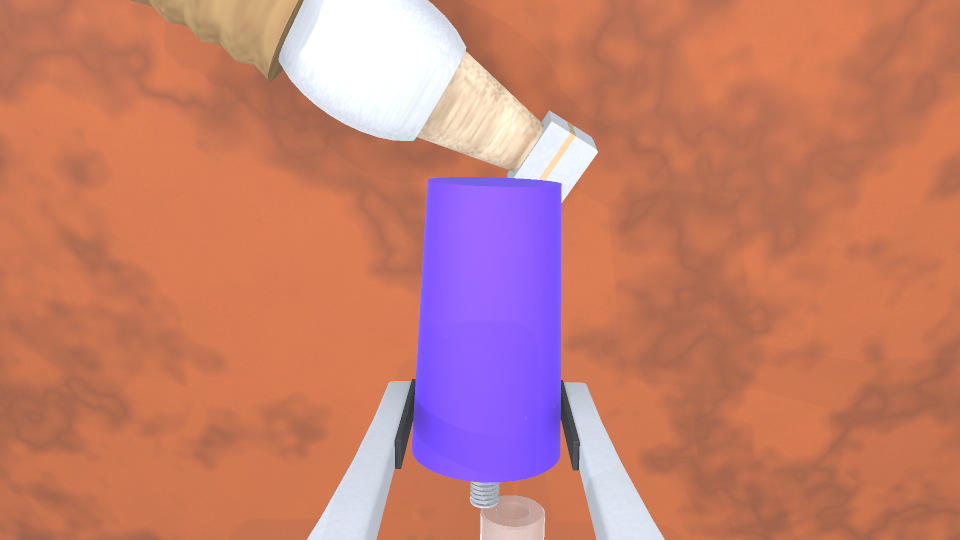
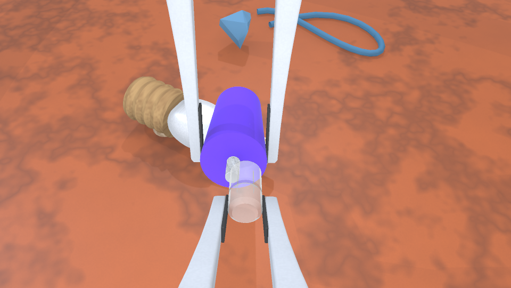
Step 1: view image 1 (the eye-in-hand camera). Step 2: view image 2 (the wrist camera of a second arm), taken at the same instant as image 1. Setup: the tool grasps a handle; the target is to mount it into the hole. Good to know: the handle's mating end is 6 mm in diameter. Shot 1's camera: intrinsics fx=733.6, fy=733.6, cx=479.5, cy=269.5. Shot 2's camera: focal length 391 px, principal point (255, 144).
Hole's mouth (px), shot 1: (512, 510)
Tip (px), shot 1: (484, 501)
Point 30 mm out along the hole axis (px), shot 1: (516, 366)
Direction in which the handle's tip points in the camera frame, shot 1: [-0.03, 0.98, 0.19]
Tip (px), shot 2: (232, 177)
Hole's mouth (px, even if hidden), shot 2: (245, 172)
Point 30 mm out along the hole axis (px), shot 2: (246, 134)
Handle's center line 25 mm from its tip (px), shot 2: (235, 145)
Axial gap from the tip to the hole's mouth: 0 mm
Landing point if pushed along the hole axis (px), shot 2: (232, 177)
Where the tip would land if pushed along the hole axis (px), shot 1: (484, 502)
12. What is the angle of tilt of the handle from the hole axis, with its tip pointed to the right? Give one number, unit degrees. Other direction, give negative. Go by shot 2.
-1
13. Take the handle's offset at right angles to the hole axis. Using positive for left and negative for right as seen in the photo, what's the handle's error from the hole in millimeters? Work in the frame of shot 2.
+6 mm
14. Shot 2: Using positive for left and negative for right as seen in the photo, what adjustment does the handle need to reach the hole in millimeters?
-6 mm
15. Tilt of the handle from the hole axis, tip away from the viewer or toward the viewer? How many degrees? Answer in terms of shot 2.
1° toward
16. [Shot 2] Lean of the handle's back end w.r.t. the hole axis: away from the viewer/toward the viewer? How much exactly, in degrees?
1° away
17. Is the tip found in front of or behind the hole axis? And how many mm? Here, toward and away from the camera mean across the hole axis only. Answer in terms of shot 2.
3 mm behind
